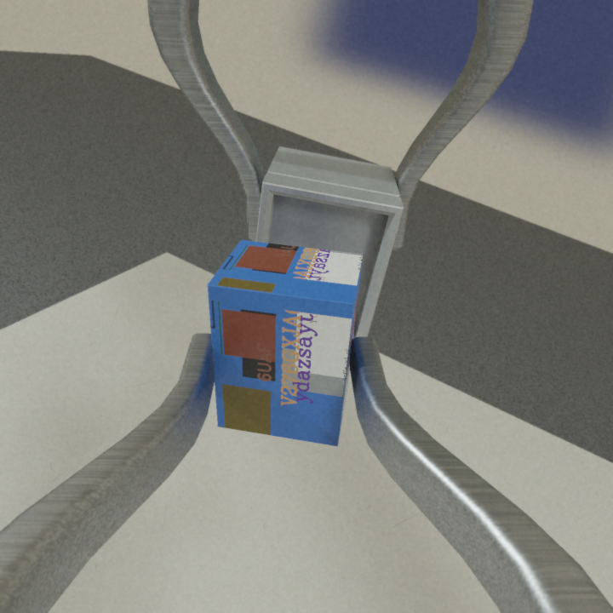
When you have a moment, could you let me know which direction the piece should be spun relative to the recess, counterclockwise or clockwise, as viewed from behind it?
Clockwise
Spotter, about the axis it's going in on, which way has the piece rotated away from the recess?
Counterclockwise
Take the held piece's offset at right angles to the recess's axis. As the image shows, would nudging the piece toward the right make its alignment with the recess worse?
No
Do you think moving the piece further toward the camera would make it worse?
No
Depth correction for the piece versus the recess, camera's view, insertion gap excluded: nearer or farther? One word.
nearer
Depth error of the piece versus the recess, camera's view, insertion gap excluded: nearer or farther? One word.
farther
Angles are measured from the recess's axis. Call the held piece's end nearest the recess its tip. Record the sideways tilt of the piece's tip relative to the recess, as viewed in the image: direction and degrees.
Right, 7°
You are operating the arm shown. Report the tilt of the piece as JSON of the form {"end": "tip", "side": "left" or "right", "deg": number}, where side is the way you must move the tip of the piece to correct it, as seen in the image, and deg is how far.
{"end": "tip", "side": "left", "deg": 7}
